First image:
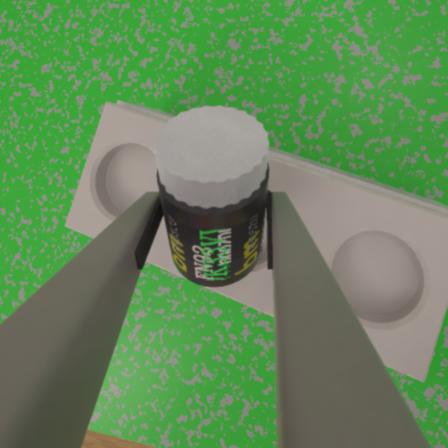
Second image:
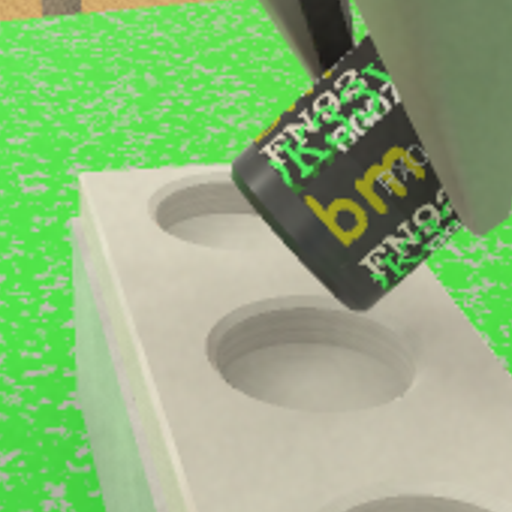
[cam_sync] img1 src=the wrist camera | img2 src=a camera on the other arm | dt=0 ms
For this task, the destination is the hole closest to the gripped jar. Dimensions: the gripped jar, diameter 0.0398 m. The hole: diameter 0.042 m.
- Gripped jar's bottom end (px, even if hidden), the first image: [217, 245]
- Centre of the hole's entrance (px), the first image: [242, 225]
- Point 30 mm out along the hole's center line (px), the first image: [224, 239]
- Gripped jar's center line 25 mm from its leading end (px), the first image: [215, 210]
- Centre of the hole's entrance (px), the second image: [317, 349]
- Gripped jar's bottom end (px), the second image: [292, 243]
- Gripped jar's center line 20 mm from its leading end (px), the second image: [368, 174]
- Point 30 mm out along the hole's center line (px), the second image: [327, 217]
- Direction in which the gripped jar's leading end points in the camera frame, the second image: [-0.74, 0.66, 0.12]
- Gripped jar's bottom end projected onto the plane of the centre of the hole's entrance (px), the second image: [286, 342]
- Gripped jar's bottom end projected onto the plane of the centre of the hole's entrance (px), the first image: [232, 233]
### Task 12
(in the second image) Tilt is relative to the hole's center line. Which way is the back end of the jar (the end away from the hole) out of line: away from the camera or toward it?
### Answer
Away from the camera
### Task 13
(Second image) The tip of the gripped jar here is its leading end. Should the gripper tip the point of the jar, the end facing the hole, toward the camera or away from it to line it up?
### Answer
Away from it
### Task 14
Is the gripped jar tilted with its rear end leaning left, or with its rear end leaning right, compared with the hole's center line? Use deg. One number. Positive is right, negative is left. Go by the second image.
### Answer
43
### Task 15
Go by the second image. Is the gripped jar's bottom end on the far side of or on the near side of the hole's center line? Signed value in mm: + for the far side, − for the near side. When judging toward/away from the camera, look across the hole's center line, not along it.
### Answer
1.7
